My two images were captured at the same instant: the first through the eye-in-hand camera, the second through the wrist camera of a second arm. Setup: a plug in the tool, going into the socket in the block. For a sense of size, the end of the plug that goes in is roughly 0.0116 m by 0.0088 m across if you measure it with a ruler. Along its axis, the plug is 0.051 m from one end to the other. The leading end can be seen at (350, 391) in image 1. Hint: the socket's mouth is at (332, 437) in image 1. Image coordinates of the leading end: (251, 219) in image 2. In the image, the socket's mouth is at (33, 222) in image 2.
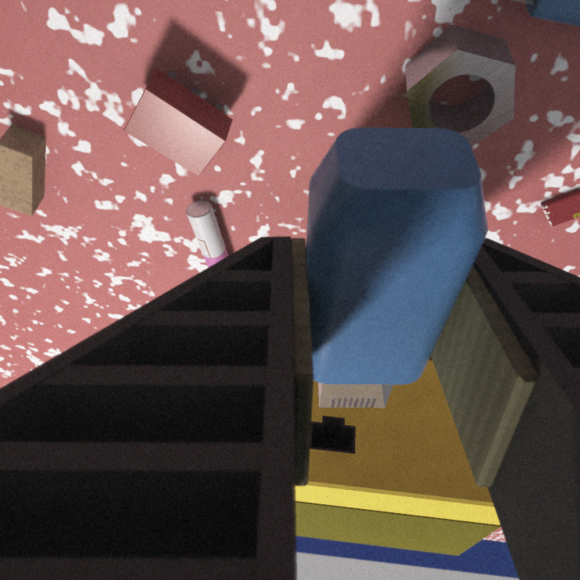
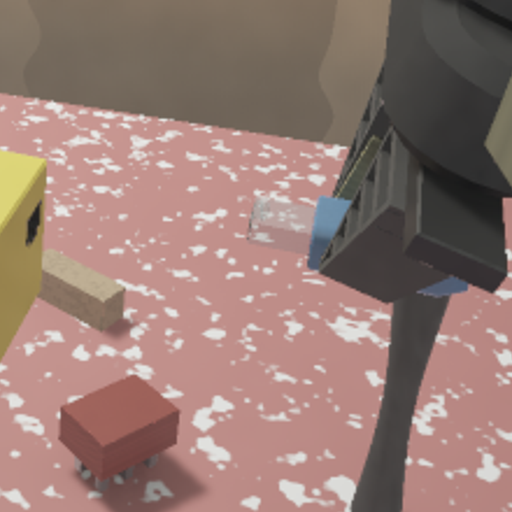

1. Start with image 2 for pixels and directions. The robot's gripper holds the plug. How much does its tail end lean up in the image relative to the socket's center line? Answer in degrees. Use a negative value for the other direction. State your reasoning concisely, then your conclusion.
Leading end at (251, 219)
10 mm back along its center line: (291, 227)
If it were straight, that would be at (291, 227)
The difference has a component of 0.0 px down in the image
At about 3.97 px/mm, that's 0.0 / 3.97 = 0.0 mm
Its tail end leans asin(0.0 / 10) = 0° that way
Final answer: 0
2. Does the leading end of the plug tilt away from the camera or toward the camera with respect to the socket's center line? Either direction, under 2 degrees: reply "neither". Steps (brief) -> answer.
If it were straight, the plug would be seen about 87° from end-on
It's seen about 87° from end-on
Its tail end leans 87 - 87 = 0°
Final answer: neither
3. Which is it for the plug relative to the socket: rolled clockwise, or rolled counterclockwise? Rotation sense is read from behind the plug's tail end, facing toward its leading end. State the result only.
Counterclockwise
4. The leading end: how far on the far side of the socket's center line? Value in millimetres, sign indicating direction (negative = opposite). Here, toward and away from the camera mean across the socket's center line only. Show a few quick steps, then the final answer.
Image 2: leading end at (251, 219), socket at (33, 222)
Image 1: leading end at (350, 391), socket at (332, 437)
Let g be the gap along the axis, d the offset away from image 2's camera, and s the offset downward in image 2
s ≈ -12.5 mm
In image 2 it looks 54.1 mm out along the axis: 0.97 g + 0.24 d = 54.1
In image 1 it looks 1.5 mm across the axis (right is positive): -0.92 d + 0.39 s = 1.5
Solving: g = 57.5 mm, d = -6.9 mm
Final answer: -6.9
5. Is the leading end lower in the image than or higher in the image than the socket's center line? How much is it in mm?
Higher, 12.5 mm
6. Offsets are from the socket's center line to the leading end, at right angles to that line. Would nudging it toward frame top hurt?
Yes
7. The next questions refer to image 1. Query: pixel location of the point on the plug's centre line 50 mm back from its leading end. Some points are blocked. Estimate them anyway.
(404, 164)
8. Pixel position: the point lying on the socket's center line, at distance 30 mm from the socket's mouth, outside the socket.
(342, 390)
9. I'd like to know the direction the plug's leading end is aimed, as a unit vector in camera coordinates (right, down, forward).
[-0.01, 0.61, 0.79]
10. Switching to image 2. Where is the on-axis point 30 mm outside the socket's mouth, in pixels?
(140, 245)
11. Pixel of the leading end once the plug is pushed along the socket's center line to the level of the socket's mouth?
(36, 176)
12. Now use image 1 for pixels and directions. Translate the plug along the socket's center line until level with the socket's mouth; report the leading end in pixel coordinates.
(327, 487)
